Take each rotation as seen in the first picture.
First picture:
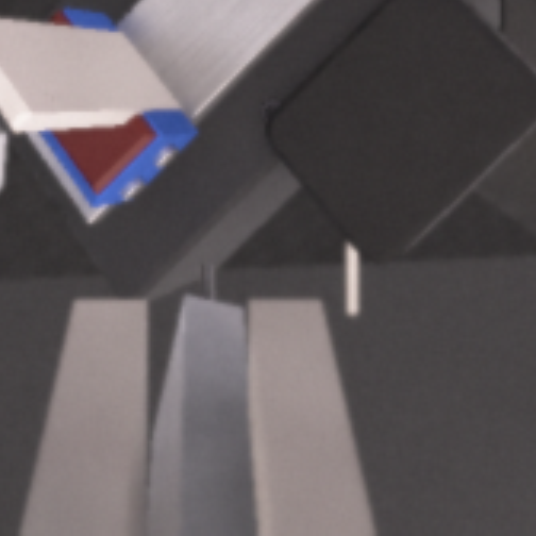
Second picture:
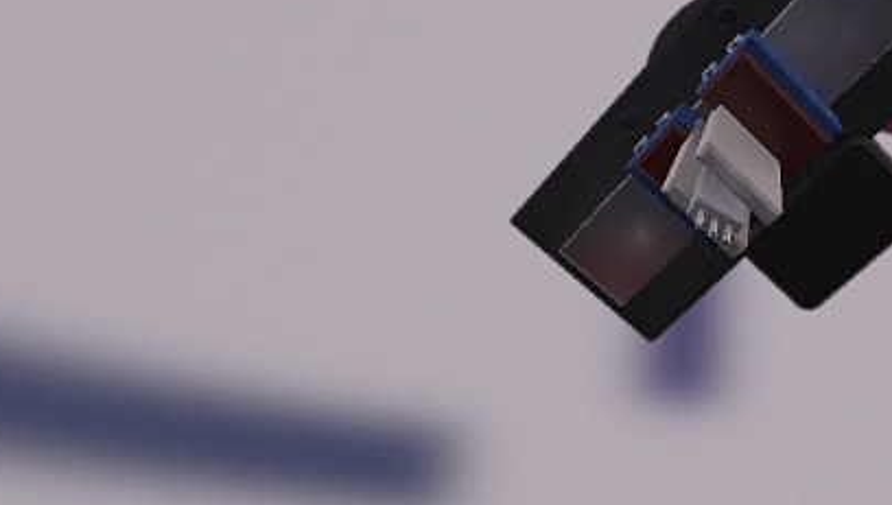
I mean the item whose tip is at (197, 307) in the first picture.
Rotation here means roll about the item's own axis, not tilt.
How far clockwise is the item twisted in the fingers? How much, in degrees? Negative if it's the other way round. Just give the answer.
13

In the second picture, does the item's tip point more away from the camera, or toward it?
toward
